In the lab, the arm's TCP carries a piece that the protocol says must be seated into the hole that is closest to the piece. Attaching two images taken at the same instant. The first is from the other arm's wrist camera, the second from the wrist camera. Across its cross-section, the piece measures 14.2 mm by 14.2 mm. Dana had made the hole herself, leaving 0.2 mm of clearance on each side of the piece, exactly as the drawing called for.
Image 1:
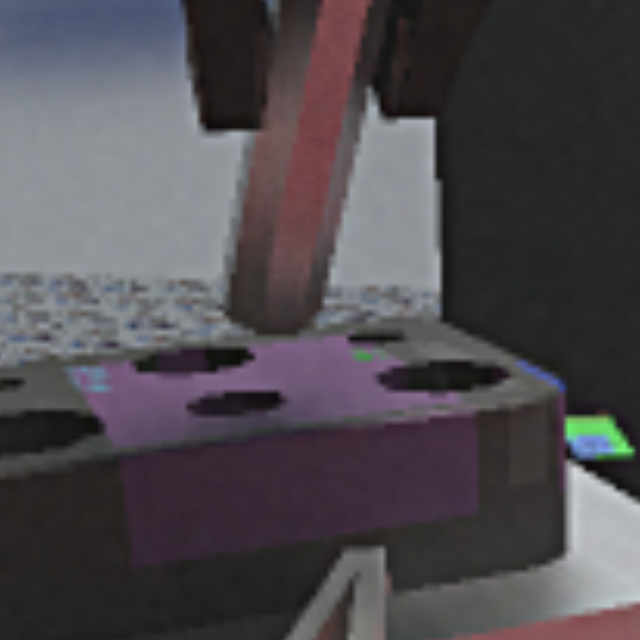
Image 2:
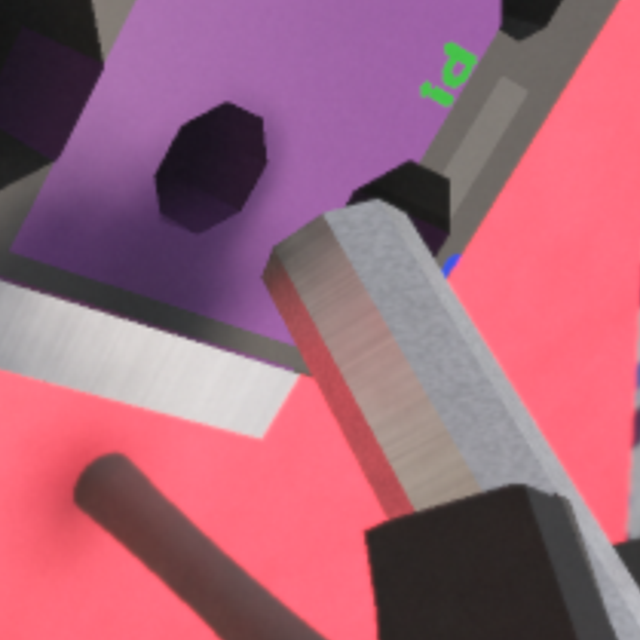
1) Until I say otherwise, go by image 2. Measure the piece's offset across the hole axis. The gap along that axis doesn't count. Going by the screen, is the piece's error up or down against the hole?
The error is down on the screen.
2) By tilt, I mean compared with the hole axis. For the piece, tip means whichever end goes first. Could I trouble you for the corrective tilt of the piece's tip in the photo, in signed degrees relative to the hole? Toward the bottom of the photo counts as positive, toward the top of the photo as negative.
+28.2°
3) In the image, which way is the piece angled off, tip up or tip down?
Tip up
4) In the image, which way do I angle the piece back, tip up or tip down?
Tip down
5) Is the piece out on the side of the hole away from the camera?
Yes
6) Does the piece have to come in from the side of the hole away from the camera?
Yes
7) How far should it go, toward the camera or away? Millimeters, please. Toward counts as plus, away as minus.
+5.8 mm
